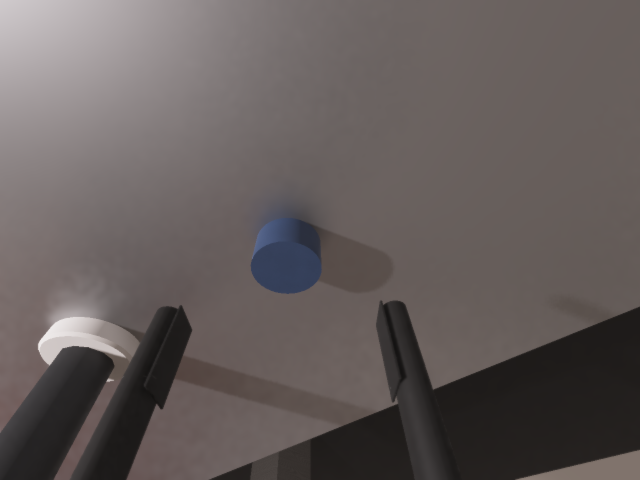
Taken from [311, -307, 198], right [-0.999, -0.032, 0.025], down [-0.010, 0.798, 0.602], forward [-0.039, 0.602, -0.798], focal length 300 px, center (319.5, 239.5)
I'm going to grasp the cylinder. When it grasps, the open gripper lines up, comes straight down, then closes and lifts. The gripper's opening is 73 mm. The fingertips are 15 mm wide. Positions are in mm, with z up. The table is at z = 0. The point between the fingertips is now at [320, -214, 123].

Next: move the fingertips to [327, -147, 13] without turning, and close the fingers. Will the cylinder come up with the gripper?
Yes

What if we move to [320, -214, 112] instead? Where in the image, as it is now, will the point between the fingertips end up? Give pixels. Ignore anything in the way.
[284, 294]

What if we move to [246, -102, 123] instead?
[410, 432]
